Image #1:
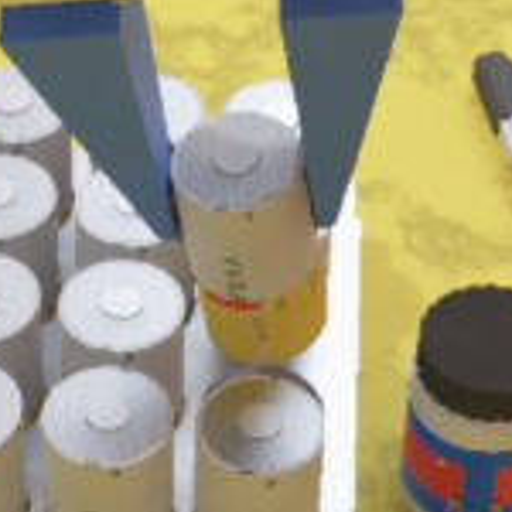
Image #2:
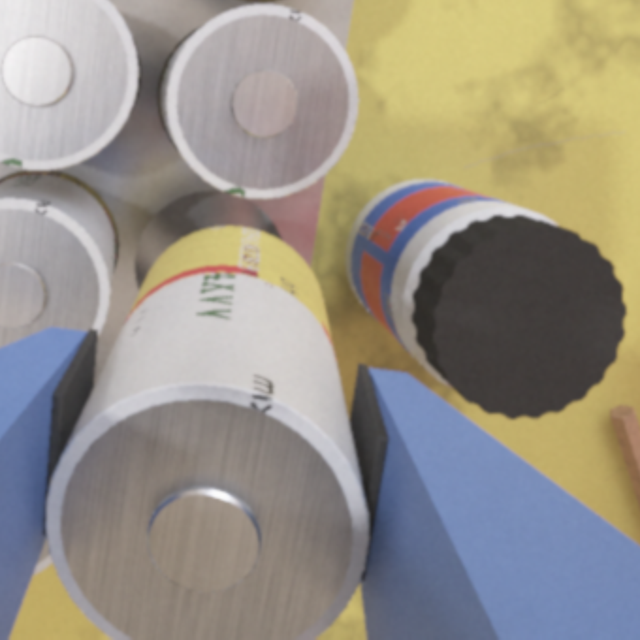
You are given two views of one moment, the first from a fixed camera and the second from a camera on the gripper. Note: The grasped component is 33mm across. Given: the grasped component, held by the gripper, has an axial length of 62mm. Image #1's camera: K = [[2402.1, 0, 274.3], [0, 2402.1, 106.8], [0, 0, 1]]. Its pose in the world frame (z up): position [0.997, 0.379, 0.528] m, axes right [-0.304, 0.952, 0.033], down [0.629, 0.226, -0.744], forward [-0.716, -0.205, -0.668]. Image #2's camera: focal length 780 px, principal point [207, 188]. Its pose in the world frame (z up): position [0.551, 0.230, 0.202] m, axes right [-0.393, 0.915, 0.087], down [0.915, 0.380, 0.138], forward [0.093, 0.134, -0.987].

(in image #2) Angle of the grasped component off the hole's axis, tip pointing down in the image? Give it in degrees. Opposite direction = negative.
-4

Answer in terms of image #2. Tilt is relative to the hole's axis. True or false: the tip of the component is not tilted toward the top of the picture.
False

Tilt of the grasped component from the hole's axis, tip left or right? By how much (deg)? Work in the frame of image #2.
9° right

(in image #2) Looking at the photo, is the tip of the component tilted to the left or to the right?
To the right.
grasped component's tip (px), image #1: [267, 315]
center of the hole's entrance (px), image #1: [263, 412]
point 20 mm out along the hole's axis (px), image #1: [265, 362]
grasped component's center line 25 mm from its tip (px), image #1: [255, 254]
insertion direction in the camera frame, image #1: [-0.03, 0.74, 0.67]
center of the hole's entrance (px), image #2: [210, 265]
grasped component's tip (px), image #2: [230, 315]
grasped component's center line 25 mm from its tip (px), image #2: [223, 377]
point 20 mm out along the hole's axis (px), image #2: [220, 289]
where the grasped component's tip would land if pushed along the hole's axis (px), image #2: [211, 264]
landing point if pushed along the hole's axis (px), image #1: [263, 411]
